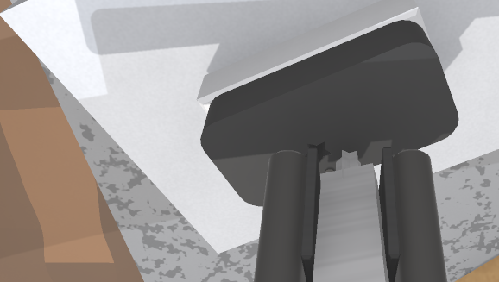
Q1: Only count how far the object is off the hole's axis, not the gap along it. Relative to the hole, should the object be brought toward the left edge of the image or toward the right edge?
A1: It should be brought toward the left edge.

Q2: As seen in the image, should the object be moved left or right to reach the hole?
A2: Left

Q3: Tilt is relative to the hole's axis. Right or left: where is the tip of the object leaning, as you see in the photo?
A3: right

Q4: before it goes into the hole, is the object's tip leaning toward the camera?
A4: no

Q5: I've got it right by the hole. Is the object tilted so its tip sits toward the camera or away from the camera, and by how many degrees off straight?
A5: Tip away from the camera, 7°

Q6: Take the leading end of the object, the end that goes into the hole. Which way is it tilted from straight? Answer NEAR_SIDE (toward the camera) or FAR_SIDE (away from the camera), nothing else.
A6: FAR_SIDE

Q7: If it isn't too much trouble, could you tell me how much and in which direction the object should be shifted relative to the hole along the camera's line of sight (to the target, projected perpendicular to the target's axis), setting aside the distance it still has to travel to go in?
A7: 2 mm toward the camera

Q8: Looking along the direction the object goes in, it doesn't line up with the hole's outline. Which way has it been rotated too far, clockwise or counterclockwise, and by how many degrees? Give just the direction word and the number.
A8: clockwise 10

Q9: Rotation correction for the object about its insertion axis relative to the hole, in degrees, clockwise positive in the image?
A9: -10
